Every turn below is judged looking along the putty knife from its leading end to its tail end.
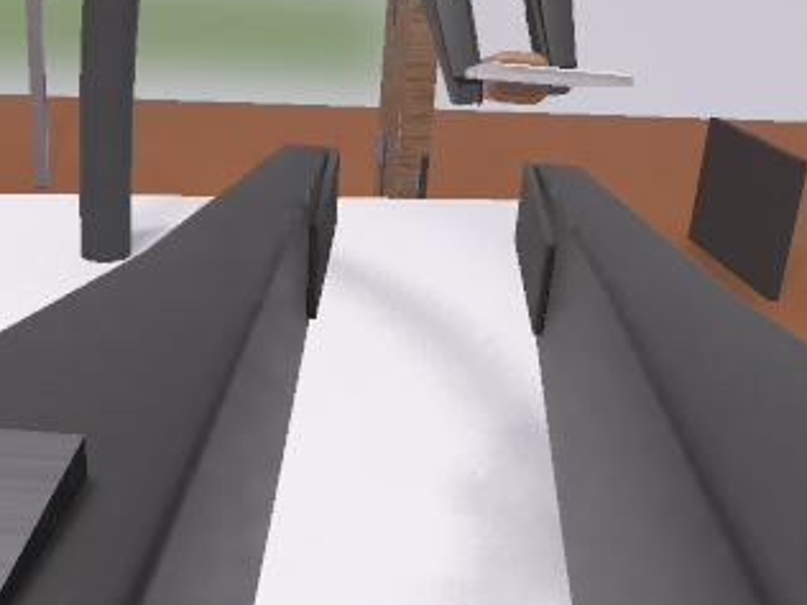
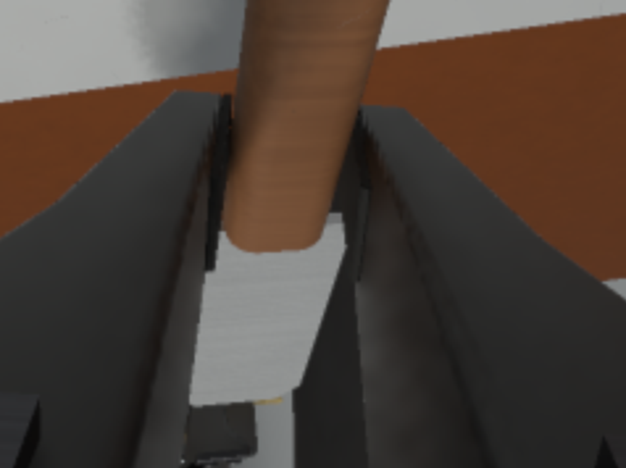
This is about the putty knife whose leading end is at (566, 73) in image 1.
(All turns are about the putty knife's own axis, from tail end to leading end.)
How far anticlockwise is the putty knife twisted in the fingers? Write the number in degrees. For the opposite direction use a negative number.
-11
